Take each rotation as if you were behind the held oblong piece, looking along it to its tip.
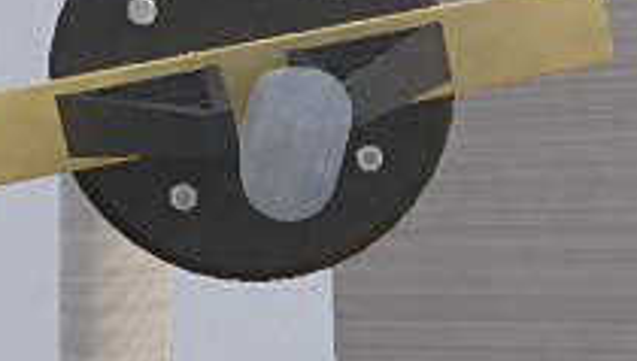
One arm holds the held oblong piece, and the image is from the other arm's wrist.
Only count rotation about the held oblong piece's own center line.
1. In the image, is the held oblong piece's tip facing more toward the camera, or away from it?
Toward
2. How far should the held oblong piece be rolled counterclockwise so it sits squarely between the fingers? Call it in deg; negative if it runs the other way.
-27
